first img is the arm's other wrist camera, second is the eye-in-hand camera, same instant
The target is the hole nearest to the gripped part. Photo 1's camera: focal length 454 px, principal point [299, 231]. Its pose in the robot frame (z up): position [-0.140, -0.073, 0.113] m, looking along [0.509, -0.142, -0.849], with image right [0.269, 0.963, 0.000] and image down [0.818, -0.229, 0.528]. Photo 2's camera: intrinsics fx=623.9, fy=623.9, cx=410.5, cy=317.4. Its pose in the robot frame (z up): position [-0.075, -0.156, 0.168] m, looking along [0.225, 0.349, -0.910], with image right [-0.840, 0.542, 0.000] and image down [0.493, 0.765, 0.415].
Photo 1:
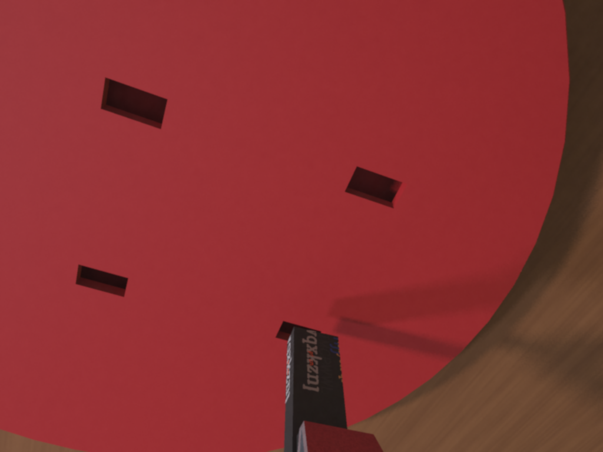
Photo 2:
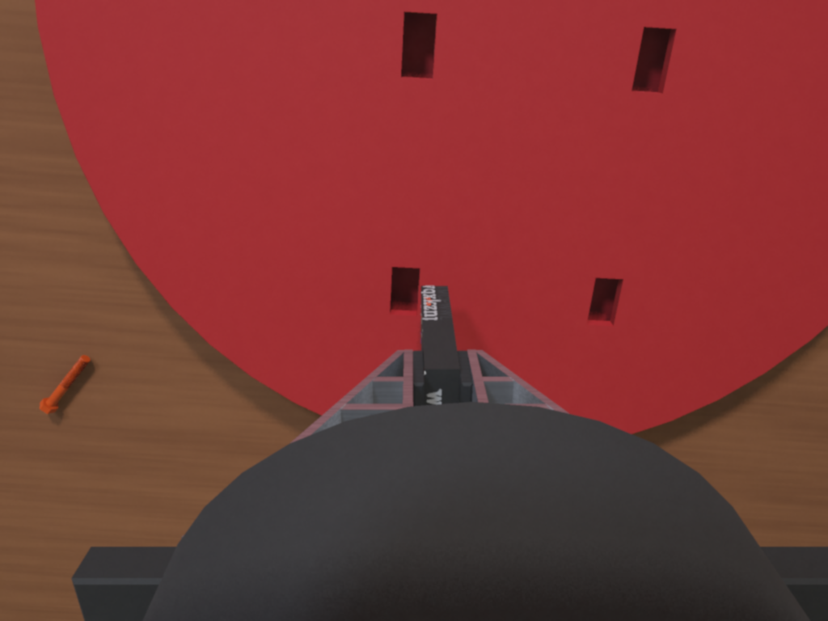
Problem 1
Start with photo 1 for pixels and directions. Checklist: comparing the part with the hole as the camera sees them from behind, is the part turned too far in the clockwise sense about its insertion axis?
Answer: No

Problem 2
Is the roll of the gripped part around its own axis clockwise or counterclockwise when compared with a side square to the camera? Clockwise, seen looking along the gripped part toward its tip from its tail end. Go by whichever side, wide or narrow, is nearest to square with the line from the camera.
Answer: Clockwise

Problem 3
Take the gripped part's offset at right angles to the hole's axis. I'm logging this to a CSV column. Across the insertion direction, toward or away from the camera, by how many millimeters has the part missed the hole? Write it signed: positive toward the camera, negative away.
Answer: 7
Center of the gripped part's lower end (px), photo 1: [312, 339]
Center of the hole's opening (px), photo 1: [300, 335]
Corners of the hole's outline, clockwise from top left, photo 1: [283, 320], [325, 332], [316, 348], [275, 337]
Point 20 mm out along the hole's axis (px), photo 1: [300, 385]
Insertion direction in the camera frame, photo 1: [0.00, -0.53, 0.85]
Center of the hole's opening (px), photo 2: [404, 291]
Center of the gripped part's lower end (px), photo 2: [434, 309]
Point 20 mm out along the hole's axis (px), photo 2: [403, 321]
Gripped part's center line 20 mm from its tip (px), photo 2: [436, 343]
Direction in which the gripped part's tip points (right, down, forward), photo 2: [0.00, -0.42, 0.91]
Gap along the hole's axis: 9 mm
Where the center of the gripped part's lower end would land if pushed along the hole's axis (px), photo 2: [432, 296]
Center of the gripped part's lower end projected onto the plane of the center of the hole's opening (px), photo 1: [311, 318]

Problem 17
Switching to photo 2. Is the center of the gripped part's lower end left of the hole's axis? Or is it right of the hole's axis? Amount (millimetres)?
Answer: Right, 8 mm

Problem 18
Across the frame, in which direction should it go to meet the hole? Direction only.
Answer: left
